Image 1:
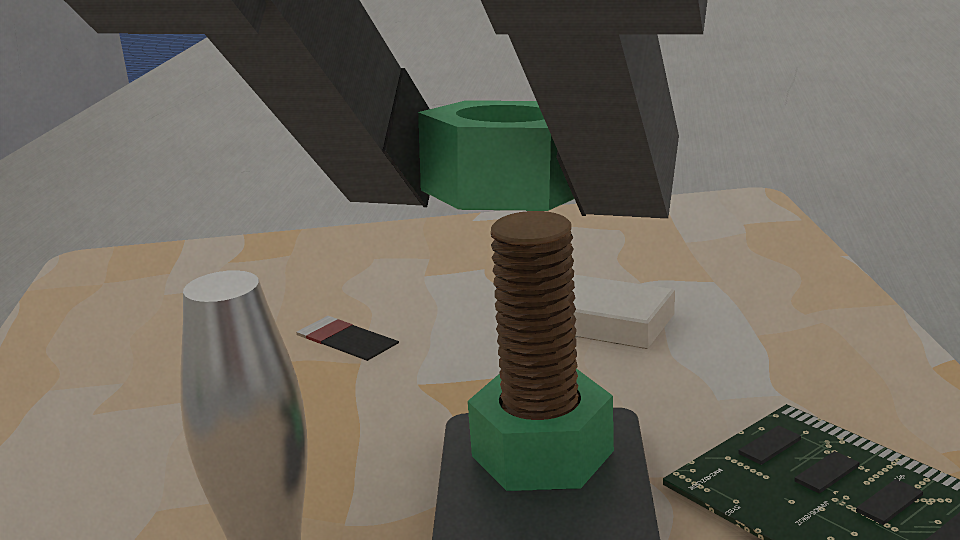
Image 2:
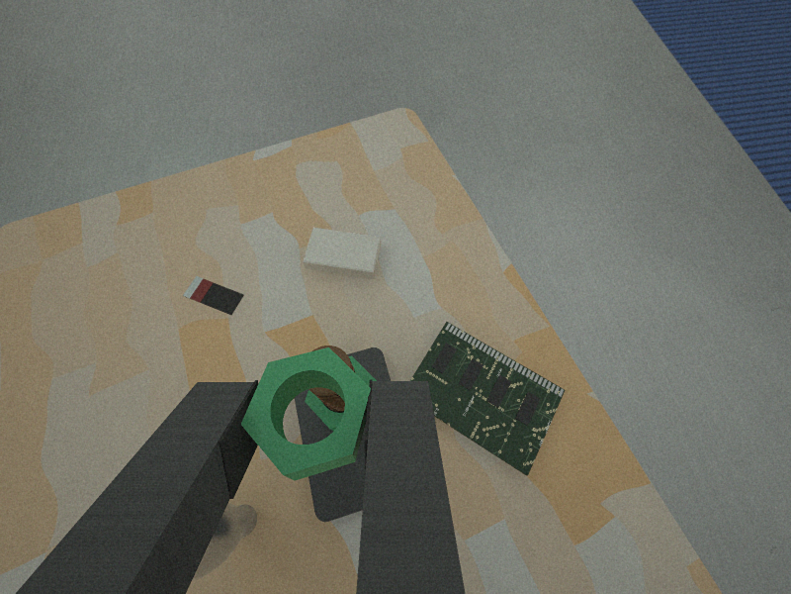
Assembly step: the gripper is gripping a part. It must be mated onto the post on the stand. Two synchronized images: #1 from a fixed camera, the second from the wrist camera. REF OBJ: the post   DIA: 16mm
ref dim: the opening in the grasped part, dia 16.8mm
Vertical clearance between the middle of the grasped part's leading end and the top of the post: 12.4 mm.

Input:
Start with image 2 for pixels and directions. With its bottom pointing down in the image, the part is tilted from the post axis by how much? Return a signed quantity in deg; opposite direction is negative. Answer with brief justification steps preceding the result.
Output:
Bottom at (315, 419)
10 mm back along its center line: (310, 409)
If it were straight, that would be at (308, 414)
The difference has a component of 5.1 px up in the image
At about 4.43 px/mm, that's 5.1 / 4.43 = 1.2 mm
Its tail end leans asin(1.2 / 10) = 7° that way, so its bottom points down in the image
Answer: 7
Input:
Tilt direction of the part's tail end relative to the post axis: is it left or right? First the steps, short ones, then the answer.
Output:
Bottom at (315, 419)
10 mm back along its center line: (310, 409)
If it were straight, that would be at (308, 414)
The difference has a component of 1.5 px right
At about 4.25 px/mm, that's 1.5 / 4.25 = 0.4 mm
Its tail end leans asin(0.4 / 10) = 2° that way, so its bottom points left
Answer: right
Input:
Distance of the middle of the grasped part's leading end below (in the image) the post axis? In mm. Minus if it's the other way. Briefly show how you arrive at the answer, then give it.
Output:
Bottom at (315, 419), post at (326, 369)
Gap along the axis ≈ 12.4 mm
Pushed straight on, it lands at (323, 423)
Its miss has a component of 54.8 px down in the image
Scale that way ≈ 3.43 px/mm
Offset = 54.8 / 3.43 = 16.0 mm
Answer: 16.0
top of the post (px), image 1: (531, 224)
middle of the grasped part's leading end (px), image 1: (504, 191)
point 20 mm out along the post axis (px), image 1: (525, 122)
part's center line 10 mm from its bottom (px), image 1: (505, 134)
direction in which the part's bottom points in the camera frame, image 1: [-0.01, 0.95, 0.31]
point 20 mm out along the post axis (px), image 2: (314, 351)
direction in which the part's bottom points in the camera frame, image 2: [-0.05, 0.51, 0.86]
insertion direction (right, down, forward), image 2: [-0.01, 0.41, 0.91]
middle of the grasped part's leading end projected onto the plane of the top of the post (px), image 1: (508, 257)
